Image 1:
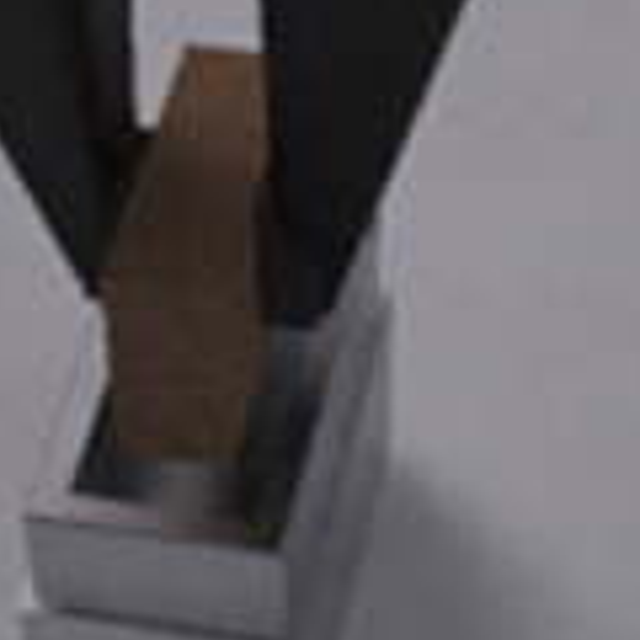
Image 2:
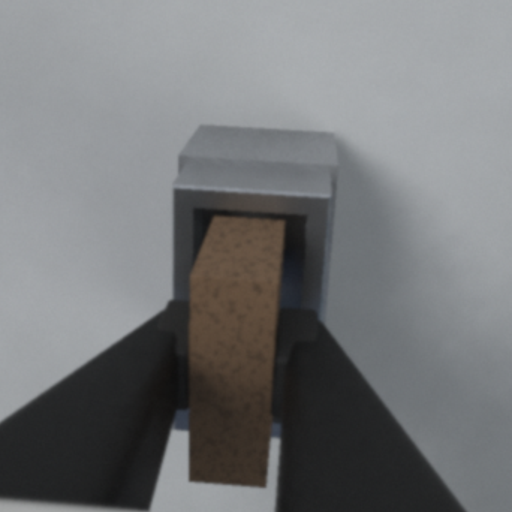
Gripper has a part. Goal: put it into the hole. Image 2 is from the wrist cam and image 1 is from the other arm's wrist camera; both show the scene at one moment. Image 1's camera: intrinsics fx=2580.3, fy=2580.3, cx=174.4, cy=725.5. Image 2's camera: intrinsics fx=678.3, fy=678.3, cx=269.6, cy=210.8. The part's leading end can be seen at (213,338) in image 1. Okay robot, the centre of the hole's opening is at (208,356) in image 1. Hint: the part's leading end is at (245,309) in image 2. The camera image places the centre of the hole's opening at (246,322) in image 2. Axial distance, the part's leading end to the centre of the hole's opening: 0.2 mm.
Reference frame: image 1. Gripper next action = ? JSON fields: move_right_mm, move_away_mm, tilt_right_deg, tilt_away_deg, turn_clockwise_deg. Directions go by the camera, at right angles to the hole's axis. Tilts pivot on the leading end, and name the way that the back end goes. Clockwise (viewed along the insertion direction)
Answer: {"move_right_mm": -0.6, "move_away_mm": -2.4, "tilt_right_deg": 0, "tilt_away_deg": 0, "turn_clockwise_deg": 0}

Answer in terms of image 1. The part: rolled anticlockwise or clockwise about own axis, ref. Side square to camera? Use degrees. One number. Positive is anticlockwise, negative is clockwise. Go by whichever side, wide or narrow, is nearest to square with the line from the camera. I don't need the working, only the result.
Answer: -15.5
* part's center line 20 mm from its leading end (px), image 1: (204,190)
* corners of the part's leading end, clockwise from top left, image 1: (196,217), (303,231), (231,469), (116,452)
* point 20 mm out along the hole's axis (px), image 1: (199,209)
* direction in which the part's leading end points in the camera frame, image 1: [0.05, 0.58, 0.81]
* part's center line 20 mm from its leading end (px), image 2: (232,375)
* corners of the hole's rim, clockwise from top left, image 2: (193,207), (308,215), (293,424), (191,416)
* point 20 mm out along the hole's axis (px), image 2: (233,389)
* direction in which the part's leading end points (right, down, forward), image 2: [0.06, -0.34, 0.94]
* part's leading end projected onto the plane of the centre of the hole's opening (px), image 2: (246,309)
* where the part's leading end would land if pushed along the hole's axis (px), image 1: (213,339)
